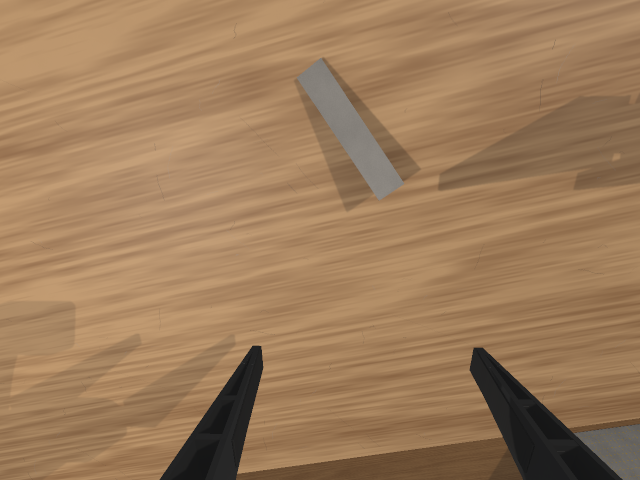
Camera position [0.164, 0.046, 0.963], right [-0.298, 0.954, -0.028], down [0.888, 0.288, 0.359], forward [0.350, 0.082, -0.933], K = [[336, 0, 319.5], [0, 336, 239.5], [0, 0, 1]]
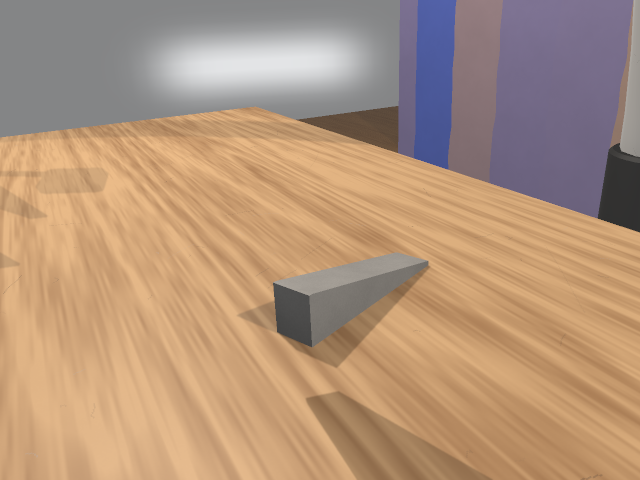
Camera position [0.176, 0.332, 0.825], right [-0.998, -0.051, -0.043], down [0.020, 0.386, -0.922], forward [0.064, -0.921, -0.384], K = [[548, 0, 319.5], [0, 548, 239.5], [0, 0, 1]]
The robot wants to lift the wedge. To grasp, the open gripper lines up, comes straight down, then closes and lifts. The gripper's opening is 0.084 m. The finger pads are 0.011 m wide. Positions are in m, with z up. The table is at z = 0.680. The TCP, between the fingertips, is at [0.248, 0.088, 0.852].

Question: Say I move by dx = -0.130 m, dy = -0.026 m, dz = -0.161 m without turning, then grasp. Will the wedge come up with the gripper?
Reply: No

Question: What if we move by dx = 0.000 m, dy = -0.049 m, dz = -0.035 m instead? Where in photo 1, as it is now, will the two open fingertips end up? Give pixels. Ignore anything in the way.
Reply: [179, 282] and [350, 283]
